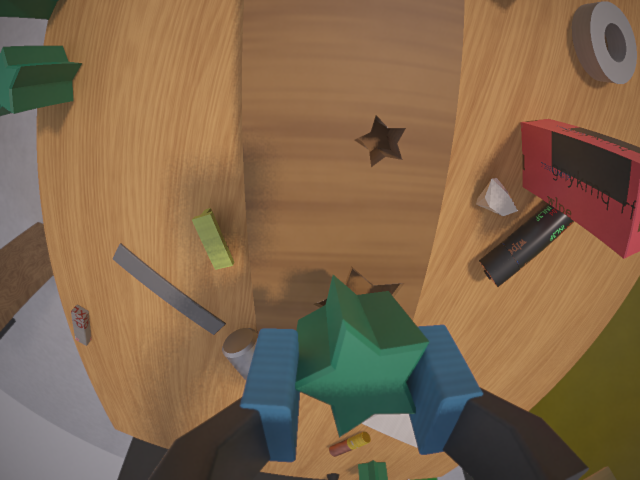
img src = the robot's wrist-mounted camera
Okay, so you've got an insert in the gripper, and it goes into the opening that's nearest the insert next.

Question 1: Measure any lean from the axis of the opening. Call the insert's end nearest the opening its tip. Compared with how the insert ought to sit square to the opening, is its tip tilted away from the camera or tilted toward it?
Away from the camera

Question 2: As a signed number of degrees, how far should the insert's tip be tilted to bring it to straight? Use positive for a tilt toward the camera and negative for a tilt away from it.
+21°

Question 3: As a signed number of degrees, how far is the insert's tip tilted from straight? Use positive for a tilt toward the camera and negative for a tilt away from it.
-21°

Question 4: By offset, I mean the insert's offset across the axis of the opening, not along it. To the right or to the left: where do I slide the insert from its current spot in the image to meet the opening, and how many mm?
To the right, 6.8 mm

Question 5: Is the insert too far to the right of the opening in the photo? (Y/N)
N

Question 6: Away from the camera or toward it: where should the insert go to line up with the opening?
Away from it

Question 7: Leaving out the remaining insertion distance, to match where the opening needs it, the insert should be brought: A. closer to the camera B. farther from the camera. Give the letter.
B

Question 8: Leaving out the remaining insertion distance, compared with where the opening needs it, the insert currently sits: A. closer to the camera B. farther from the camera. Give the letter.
A

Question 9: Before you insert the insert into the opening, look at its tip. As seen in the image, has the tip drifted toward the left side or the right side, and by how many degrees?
The left side, 4 degrees

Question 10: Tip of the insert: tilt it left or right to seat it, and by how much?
Right by 4°

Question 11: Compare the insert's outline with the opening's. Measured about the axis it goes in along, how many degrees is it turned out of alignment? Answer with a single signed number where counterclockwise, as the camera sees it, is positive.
+2 degrees

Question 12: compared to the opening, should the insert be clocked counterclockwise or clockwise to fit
clockwise

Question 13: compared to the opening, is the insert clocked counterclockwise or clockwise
counterclockwise
